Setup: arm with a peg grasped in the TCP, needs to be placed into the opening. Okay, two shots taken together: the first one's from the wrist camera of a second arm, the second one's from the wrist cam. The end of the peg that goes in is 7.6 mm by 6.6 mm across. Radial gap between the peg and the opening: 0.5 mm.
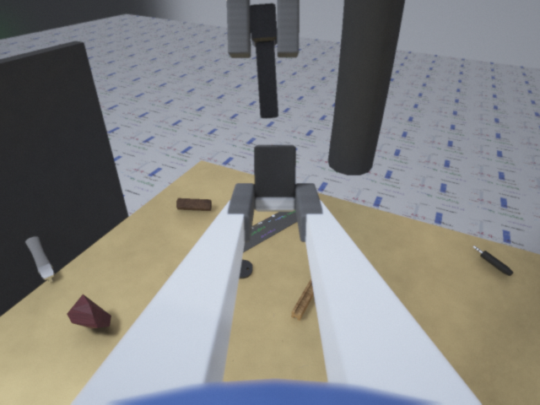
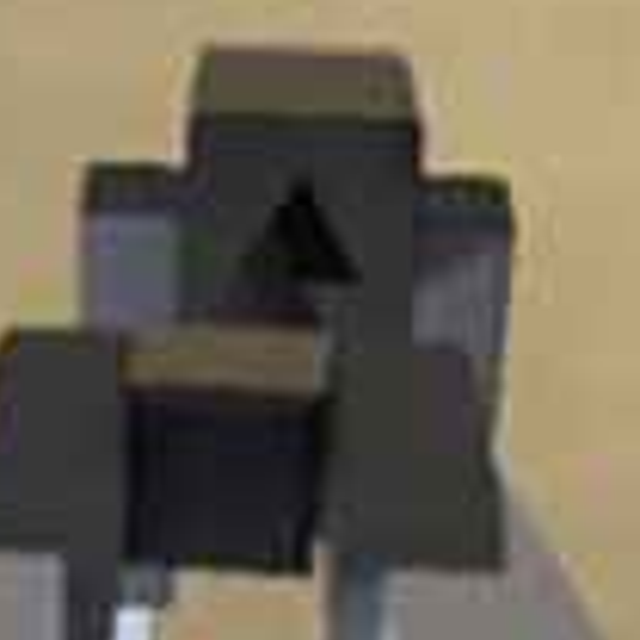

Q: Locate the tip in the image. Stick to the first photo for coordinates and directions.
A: (269, 118)
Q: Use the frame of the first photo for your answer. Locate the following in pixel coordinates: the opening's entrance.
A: (274, 145)
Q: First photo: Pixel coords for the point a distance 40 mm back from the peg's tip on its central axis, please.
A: (263, 15)
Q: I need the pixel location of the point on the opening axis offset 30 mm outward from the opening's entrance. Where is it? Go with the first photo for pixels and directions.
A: (274, 70)
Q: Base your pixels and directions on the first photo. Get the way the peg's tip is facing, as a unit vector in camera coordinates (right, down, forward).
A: [0.07, 0.99, 0.16]
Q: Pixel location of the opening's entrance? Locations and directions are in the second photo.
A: (299, 245)
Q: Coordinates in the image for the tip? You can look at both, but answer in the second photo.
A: (269, 288)
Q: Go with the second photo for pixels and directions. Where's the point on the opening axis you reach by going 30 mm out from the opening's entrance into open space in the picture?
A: (304, 375)
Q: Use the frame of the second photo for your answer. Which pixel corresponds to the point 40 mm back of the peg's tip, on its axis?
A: (223, 469)
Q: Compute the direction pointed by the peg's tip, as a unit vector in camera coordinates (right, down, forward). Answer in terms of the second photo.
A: [0.11, -0.33, 0.94]
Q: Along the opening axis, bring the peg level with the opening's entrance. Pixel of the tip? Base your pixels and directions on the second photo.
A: (269, 244)
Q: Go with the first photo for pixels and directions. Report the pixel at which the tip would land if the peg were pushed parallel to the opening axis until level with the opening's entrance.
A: (269, 145)
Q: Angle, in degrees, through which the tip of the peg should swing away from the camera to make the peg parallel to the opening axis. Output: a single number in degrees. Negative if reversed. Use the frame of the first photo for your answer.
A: +2
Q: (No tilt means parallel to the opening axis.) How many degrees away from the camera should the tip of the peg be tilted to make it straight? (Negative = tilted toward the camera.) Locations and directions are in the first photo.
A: 2°
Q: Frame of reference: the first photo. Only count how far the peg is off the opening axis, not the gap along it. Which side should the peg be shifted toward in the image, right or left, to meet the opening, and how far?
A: Right, 2 mm
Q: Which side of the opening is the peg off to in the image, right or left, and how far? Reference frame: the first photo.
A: Left, 2 mm
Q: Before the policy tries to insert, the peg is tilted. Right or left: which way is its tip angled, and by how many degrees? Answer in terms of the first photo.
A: Right, 4 degrees
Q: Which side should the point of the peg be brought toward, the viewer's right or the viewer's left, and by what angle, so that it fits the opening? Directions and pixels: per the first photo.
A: The viewer's left, 4°
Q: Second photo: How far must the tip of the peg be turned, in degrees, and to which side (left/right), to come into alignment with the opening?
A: 3 degrees, left
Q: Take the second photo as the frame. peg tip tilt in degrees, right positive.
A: 3
